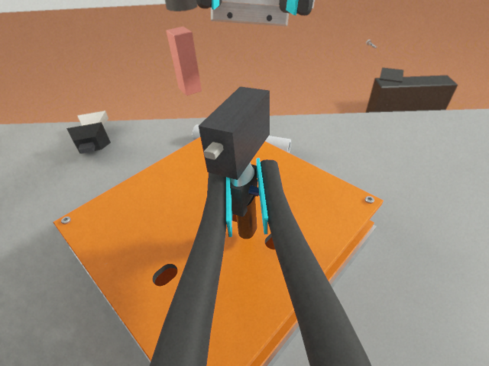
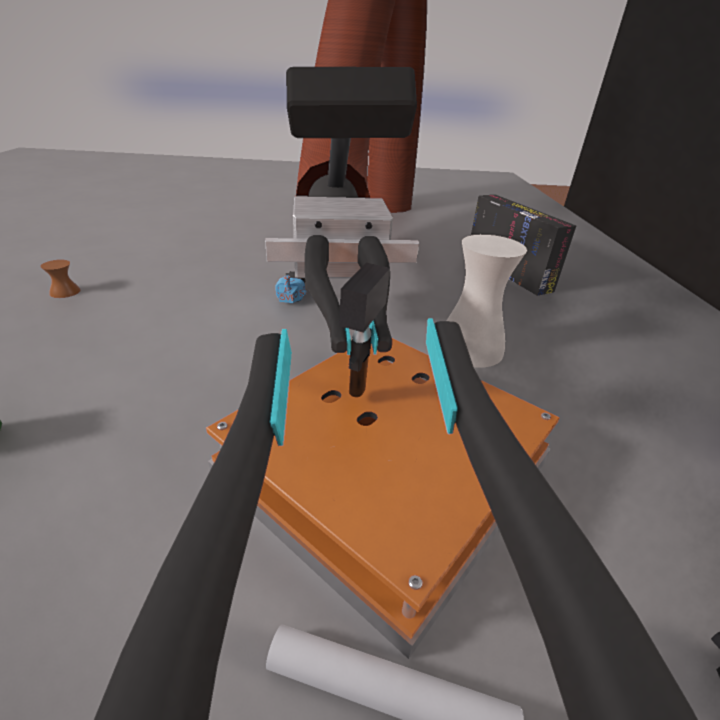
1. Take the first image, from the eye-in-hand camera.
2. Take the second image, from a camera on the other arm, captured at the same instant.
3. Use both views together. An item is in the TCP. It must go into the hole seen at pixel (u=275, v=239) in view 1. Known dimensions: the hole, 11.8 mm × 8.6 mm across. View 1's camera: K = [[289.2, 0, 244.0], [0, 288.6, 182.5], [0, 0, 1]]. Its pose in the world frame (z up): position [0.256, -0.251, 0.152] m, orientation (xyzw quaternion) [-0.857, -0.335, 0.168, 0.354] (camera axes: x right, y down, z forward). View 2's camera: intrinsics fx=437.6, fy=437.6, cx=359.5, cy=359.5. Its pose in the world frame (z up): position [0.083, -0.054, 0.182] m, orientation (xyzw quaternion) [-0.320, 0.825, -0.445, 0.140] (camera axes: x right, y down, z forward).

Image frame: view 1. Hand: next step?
Roll the item 19° clockwise, as seen from its tail end. Move the item 13.4 mm right and 1.6 mm closer to the camera. Then slide it straight in.
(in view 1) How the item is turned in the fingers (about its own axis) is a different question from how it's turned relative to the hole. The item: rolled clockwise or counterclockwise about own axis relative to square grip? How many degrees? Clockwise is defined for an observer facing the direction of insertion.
28° clockwise
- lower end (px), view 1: x=247, y=230
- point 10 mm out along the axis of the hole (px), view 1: x=276, y=227
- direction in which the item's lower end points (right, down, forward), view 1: [0.06, 0.74, 0.67]
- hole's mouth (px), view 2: x=331, y=396
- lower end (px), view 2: x=357, y=391
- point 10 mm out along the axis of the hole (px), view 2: x=331, y=381
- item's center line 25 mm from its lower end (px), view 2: x=360, y=352
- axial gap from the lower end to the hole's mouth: 5.3 mm
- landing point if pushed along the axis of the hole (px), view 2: x=356, y=399
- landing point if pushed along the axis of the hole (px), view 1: x=248, y=237
